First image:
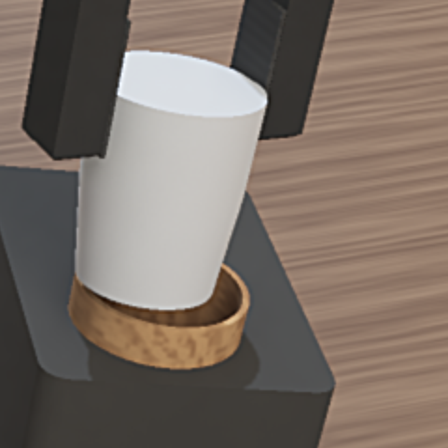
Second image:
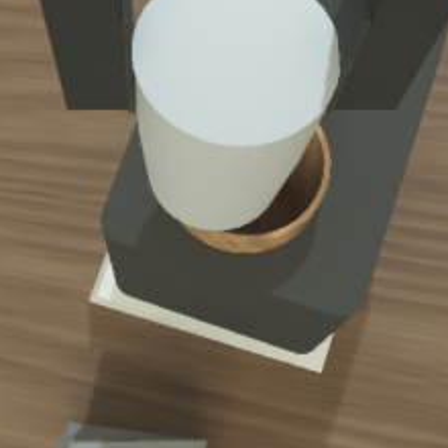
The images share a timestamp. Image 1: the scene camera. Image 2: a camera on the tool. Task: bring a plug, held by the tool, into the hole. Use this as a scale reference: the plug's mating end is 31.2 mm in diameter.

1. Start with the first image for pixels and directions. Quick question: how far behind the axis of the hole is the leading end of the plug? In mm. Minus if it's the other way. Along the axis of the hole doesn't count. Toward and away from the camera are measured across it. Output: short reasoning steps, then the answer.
The first image: leading end at (143, 279), hole at (162, 283)
The second image: leading end at (214, 169), hole at (247, 161)
Let g be the gap along the axis, d the offset away from the first image's camera, and s the offset to the right in the first image
s ≈ -3.8 mm
In the first image it looks 0.0 mm out along the axis: 0.87 g + 0.49 d = 0.0
In the second image it looks -3.2 mm out along the axis: 0.38 g + 0.85 d - 0.35 s = -3.2
Solving: g = 4.0 mm, d = -7.1 mm
Final answer: -7.1
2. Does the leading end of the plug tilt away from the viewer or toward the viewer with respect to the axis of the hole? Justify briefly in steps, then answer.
Leading end at (143, 279)
30 mm back along its center line: (170, 133)
If it were straight, that would be at (174, 140)
The difference has a component of 7.3 px away from the viewer
At about 2.35 px/mm, that's 7.3 / 2.35 = 3.1 mm
Its back end leans asin(3.1 / 30) = 6° that way, so its leading end points toward the viewer
Final answer: toward
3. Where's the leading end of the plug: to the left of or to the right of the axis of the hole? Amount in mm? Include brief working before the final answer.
Leading end at (143, 279), hole at (162, 283)
Gap along the axis ≈ 3.9 mm
Pushed straight in, it lands at (140, 296)
Its miss has a component of 19.4 px to the left
Scale that way ≈ 5.14 px/mm
Offset = 19.4 / 5.14 = 3.8 mm
Final answer: 3.8 mm left
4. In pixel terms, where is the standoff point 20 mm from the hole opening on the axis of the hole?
(183, 194)
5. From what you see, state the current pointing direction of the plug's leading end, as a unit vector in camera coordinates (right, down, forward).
[-0.17, 0.87, 0.46]
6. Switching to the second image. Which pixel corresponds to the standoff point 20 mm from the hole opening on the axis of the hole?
(257, 120)
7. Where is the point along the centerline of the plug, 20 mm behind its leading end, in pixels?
(224, 118)
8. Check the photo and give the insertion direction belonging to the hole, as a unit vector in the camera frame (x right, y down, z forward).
[0.00, 0.19, 0.98]
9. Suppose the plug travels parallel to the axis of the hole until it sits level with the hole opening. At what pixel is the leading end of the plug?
(213, 176)
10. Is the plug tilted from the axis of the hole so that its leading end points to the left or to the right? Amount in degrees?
1° left
